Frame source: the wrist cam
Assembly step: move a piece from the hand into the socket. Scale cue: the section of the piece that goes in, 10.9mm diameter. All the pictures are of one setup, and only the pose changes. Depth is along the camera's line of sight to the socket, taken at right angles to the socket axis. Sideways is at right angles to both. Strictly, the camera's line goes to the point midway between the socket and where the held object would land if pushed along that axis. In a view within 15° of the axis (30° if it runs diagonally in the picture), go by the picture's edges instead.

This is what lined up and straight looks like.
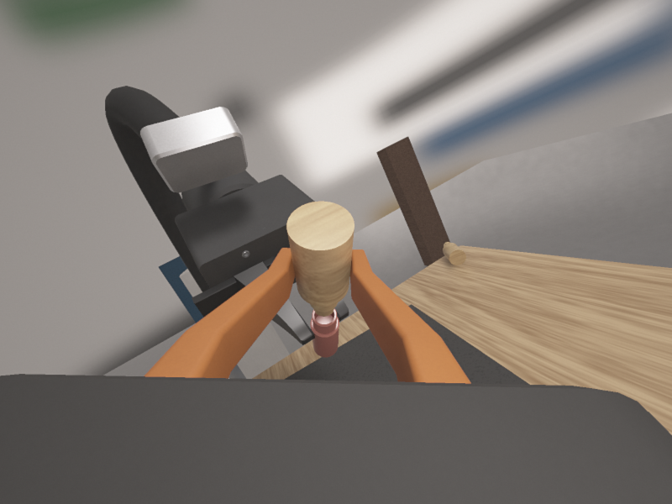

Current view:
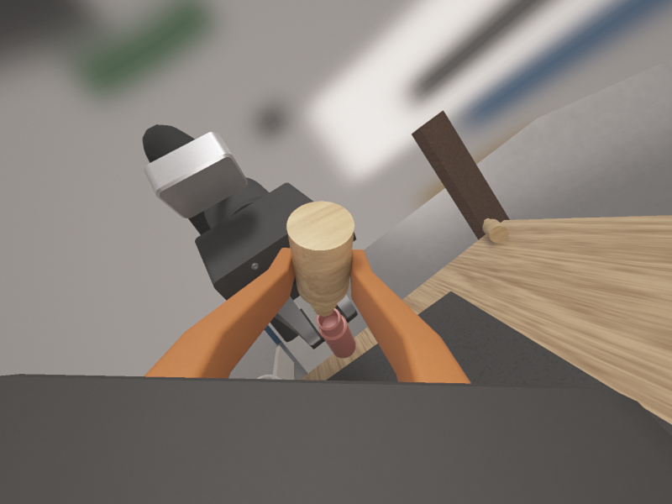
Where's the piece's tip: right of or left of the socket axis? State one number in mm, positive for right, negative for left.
1

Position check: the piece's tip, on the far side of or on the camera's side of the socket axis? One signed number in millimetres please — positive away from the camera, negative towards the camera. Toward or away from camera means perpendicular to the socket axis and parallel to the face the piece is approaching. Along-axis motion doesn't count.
1

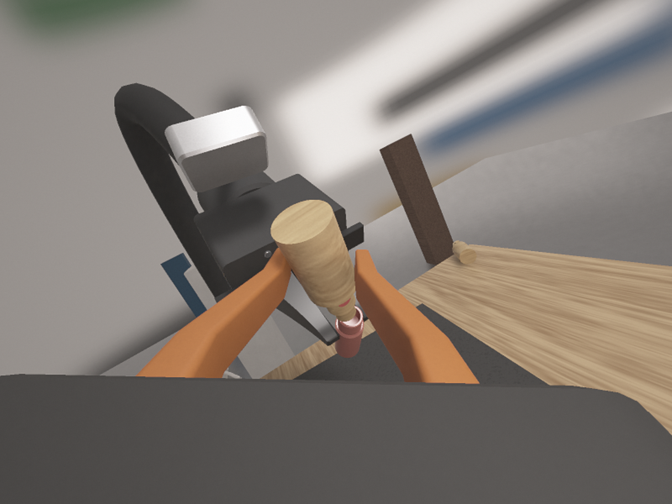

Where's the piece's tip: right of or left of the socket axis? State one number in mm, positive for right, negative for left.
-3

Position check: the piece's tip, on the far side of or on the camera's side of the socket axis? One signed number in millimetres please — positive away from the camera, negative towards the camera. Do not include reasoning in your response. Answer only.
-4

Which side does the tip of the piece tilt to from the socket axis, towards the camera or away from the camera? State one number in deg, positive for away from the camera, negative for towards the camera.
-5

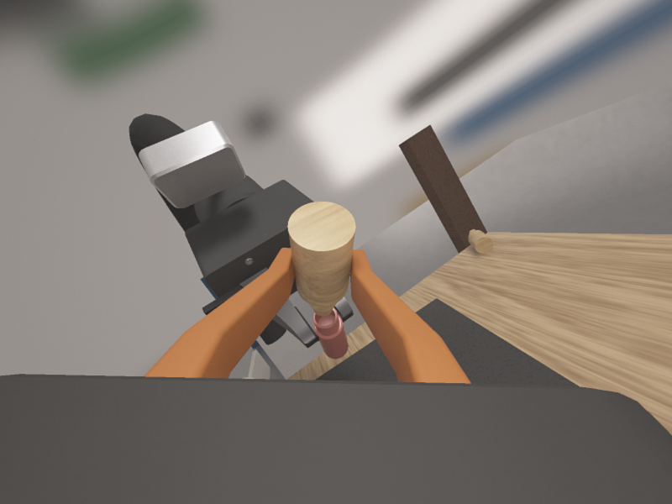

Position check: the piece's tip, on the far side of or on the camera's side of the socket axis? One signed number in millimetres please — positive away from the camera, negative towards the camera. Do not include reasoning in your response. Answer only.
2

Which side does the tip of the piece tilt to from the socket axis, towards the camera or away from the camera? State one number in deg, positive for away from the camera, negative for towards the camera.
3

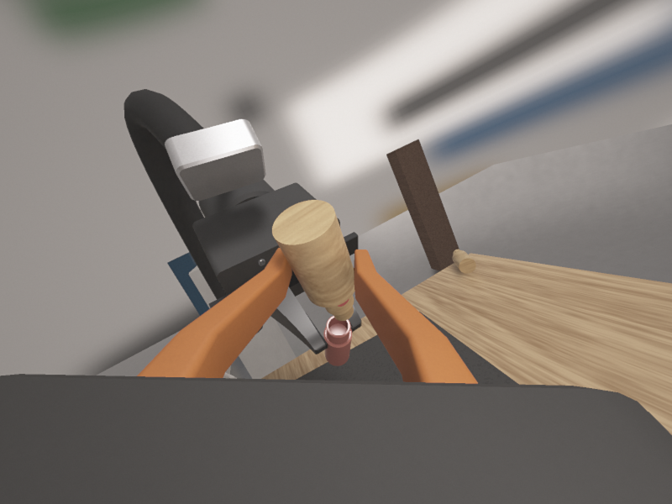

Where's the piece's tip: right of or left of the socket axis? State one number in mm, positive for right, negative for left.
2

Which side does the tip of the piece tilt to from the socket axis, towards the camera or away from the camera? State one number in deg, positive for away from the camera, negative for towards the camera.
-4

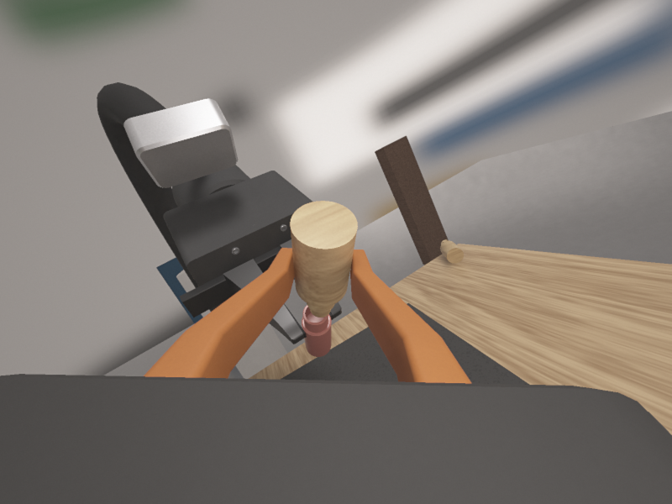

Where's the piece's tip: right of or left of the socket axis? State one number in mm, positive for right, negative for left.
3

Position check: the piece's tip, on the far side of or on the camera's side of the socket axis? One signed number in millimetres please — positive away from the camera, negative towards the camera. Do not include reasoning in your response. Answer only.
1

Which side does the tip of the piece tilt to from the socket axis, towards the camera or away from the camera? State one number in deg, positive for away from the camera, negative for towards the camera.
-1

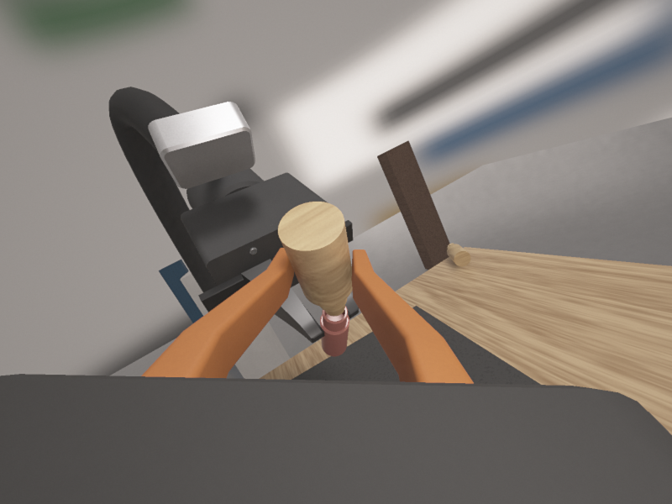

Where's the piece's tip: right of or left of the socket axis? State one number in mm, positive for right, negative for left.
0

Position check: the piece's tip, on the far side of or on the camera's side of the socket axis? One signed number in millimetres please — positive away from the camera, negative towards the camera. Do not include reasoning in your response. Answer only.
0

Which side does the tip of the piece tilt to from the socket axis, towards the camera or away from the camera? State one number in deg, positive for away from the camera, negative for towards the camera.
1

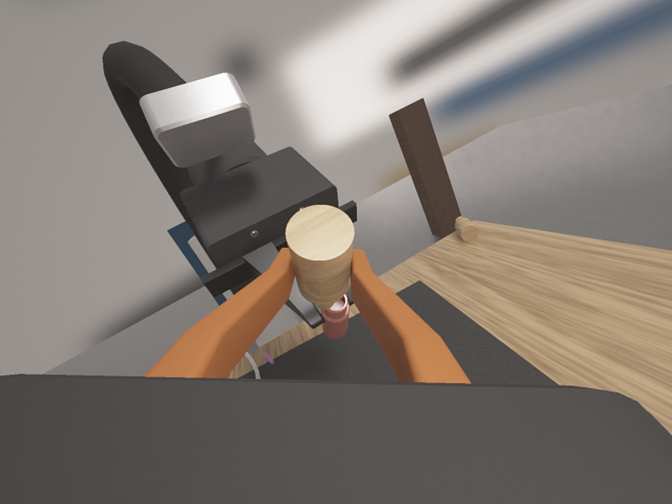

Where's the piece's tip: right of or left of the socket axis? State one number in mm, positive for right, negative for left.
-6

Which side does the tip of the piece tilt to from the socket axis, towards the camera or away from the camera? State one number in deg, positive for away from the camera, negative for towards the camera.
0
